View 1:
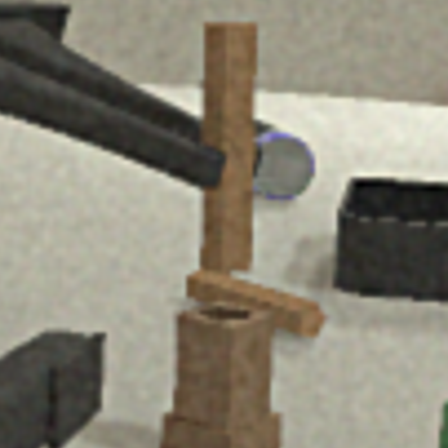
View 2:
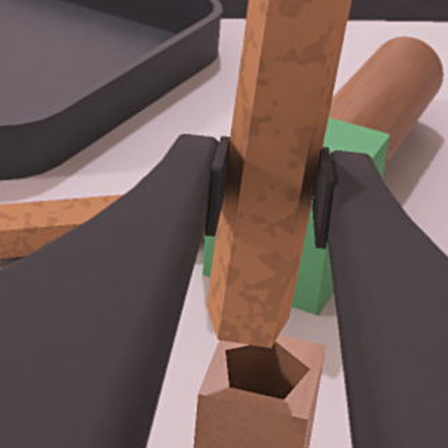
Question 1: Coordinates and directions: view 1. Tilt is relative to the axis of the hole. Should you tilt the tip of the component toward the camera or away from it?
toward
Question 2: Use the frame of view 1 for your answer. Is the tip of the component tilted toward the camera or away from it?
away
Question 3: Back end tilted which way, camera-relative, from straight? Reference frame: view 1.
Toward the camera.
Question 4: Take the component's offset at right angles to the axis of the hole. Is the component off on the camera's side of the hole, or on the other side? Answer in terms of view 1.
the other side
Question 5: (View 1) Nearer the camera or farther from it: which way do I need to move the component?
Nearer the camera.
